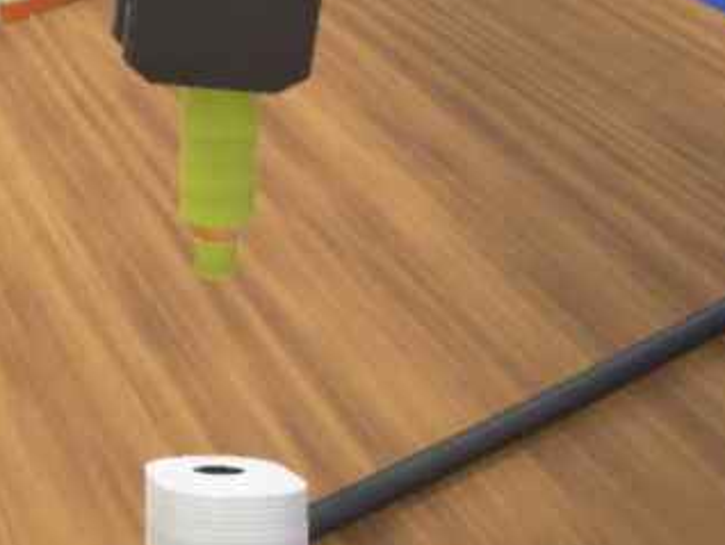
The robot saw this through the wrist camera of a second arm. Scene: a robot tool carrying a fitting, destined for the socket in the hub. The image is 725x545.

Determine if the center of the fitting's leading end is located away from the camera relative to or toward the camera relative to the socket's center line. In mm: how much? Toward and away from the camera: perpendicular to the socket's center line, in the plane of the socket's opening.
Away, 10.9 mm
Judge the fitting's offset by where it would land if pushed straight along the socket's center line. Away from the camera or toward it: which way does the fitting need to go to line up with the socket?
toward
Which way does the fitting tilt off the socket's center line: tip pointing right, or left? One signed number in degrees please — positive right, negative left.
-2
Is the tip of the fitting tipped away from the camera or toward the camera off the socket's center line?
Away
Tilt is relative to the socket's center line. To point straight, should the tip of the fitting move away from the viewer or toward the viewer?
toward
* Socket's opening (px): [218, 470]
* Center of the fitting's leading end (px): [215, 273]
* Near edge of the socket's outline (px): [218, 474]
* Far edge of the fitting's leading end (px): [215, 266]
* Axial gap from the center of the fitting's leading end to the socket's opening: 18.6 mm
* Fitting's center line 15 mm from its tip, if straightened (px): [213, 130]
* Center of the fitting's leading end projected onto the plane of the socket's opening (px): [218, 450]
